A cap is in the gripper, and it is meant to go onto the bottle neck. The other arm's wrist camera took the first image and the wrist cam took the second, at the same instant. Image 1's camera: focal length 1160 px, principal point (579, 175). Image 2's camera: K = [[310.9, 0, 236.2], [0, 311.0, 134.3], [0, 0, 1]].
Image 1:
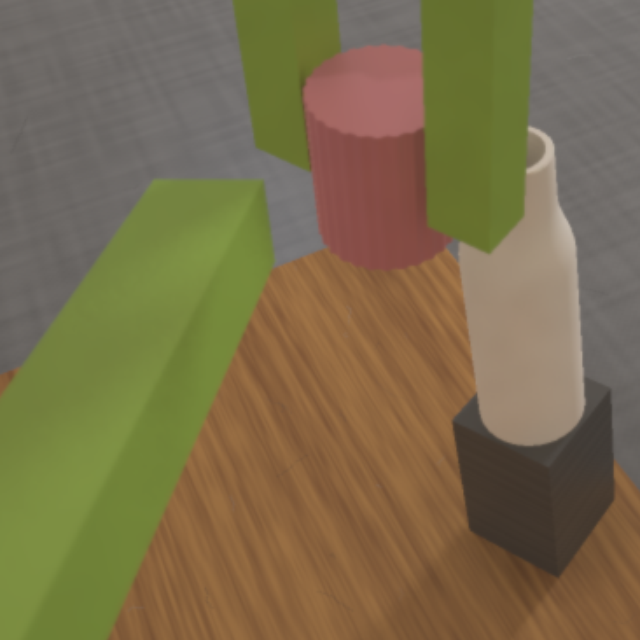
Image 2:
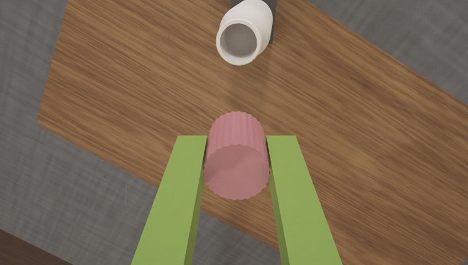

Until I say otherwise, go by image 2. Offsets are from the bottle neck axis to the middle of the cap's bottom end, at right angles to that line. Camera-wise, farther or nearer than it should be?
Farther
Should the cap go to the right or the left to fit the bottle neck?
It should go to the left.
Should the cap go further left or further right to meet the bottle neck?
left
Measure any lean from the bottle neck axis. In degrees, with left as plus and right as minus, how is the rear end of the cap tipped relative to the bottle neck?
-7°
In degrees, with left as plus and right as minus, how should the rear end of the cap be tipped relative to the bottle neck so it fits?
+7°
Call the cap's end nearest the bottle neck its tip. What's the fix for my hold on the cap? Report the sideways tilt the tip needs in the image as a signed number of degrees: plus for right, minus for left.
7°
